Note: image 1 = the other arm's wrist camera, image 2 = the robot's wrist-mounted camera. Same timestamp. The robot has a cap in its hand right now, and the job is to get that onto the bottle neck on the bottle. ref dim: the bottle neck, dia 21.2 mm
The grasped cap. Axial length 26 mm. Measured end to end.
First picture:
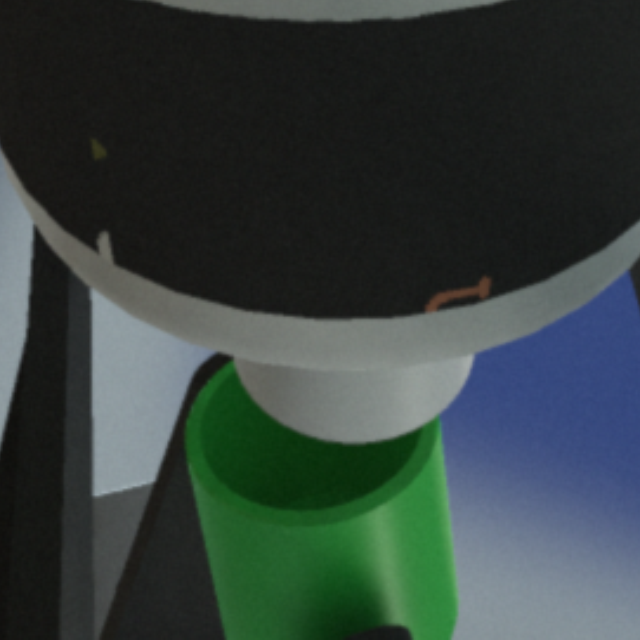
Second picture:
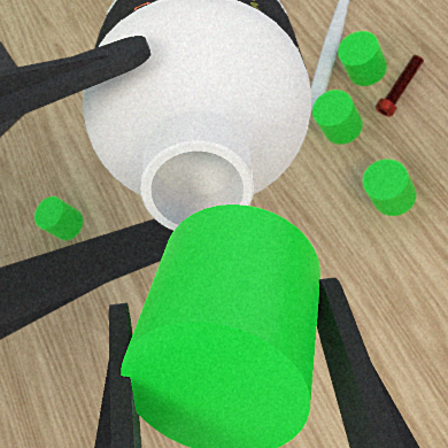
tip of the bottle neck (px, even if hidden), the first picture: (352, 338)
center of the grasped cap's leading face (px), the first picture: (310, 419)
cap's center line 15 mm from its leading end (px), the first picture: (327, 525)
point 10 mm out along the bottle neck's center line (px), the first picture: (354, 406)
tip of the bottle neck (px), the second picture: (197, 191)
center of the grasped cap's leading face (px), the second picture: (241, 267)
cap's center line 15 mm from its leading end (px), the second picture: (226, 332)
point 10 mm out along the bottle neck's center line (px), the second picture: (197, 222)
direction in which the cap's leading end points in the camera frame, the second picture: [0.22, -0.53, 0.82]
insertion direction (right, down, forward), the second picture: [0.03, -0.55, 0.84]
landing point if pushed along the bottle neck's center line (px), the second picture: (235, 197)
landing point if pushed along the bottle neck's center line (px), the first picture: (303, 286)
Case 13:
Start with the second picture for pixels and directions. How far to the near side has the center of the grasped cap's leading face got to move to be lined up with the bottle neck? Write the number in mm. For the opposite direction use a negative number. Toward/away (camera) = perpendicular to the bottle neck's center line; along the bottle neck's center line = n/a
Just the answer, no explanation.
1.9
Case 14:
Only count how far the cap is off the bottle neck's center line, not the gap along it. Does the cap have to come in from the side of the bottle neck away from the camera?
Yes
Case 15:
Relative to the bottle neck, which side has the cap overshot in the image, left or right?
Right
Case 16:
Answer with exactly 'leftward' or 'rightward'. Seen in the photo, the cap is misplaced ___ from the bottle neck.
rightward
